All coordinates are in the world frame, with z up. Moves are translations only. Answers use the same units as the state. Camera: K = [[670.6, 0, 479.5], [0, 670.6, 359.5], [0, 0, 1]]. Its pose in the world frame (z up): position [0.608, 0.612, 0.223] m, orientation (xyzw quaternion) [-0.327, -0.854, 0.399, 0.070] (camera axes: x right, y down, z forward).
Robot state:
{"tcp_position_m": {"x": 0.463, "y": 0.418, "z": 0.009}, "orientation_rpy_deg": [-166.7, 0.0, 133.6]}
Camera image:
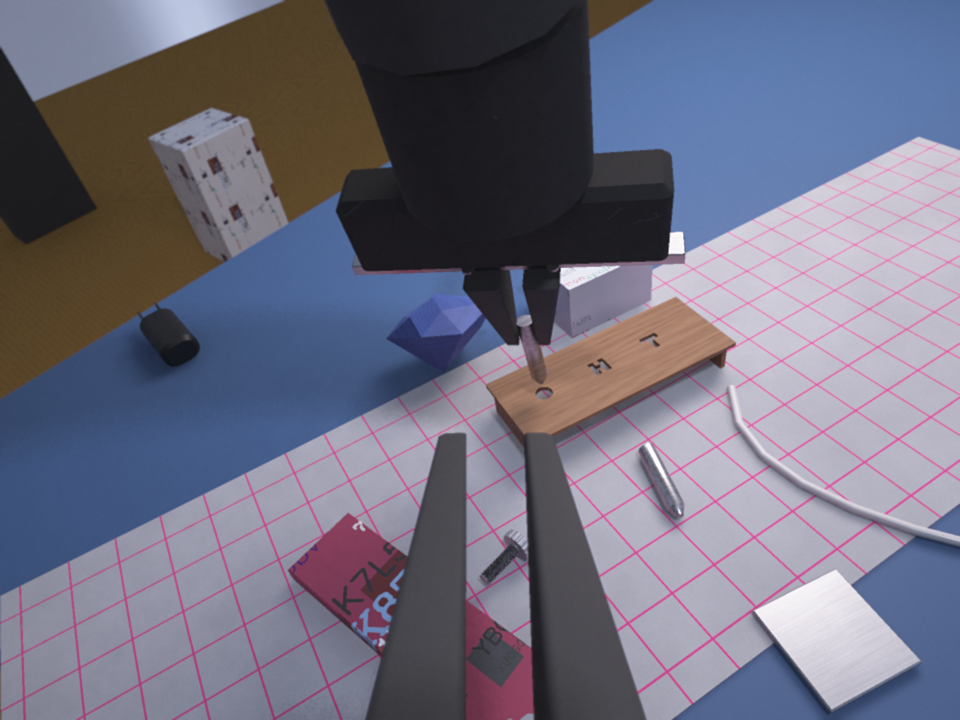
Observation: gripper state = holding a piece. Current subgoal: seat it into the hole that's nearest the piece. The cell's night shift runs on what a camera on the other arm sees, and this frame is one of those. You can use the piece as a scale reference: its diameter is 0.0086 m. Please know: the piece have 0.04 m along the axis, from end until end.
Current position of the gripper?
{"x": 0.463, "y": 0.418, "z": 0.009}
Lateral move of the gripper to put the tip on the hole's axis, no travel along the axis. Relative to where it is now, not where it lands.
{"x": -0.001, "y": -0.001, "z": 0.000}
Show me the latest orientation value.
[-166.7, 0.0, 133.6]
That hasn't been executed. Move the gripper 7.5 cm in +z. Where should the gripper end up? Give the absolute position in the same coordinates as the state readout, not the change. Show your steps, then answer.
Now at {"x": 0.463, "y": 0.418, "z": 0.009}
Move by {"x": 0.000, "y": 0.000, "z": 0.075}
x: 0.463 + 0.000 = 0.463
y: 0.418 + 0.000 = 0.418
z: 0.009 + 0.075 = 0.084
Answer: {"x": 0.463, "y": 0.418, "z": 0.084}
